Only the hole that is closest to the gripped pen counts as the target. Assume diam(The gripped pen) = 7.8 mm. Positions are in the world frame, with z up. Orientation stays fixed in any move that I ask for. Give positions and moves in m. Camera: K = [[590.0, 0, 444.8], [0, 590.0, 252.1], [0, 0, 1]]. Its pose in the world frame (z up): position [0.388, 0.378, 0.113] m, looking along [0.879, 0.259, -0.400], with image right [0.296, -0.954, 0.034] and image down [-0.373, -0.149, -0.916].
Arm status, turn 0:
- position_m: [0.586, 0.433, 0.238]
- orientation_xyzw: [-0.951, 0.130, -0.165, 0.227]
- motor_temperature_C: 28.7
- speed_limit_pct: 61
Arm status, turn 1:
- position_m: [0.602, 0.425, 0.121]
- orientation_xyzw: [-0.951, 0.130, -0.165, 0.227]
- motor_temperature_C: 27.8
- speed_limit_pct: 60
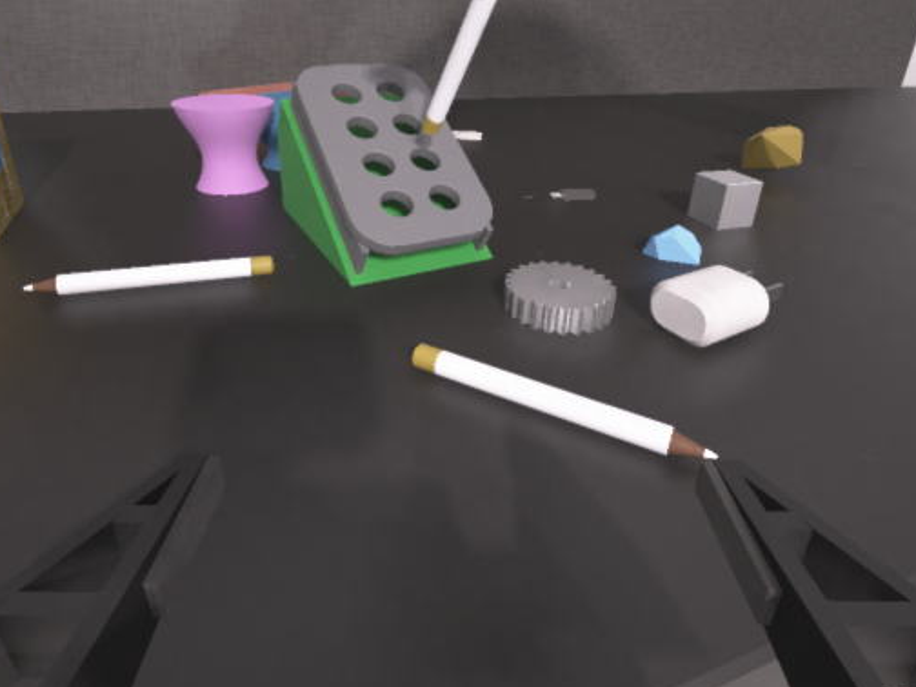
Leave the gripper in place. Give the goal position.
[0.602, 0.425, 0.121]

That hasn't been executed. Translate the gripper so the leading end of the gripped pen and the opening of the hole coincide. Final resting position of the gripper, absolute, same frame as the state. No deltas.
[0.607, 0.428, 0.107]

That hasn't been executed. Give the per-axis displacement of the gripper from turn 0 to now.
[0.016, -0.008, -0.117]
